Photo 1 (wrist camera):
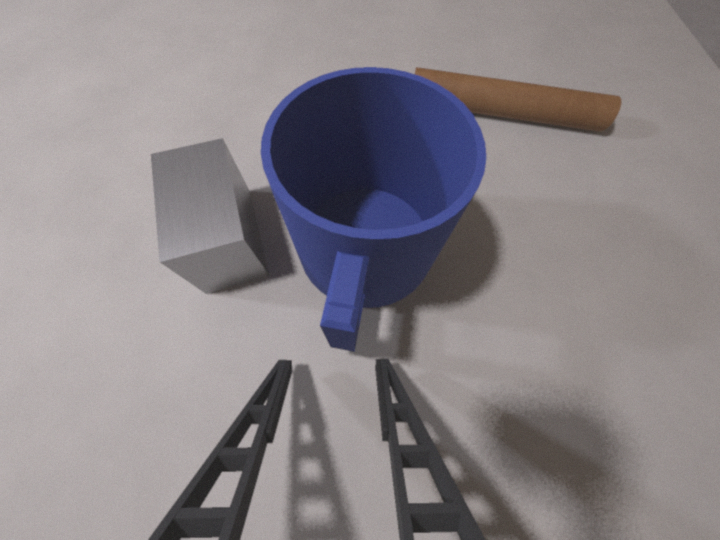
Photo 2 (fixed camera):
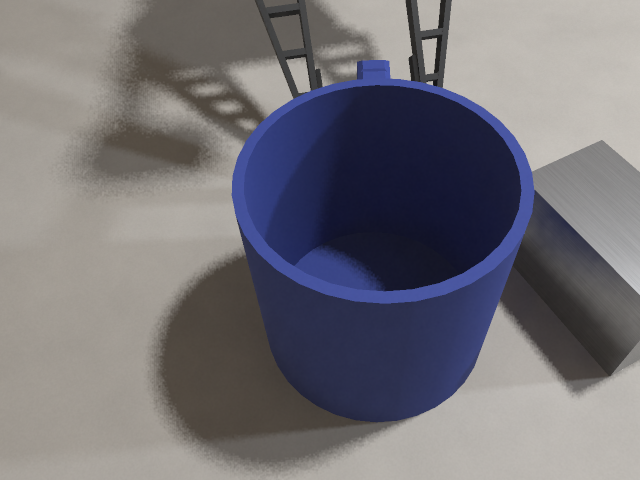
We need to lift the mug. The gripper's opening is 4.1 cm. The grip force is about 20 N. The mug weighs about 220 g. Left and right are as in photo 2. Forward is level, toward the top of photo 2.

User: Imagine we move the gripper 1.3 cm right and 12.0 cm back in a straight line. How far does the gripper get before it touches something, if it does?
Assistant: About 3.1 cm
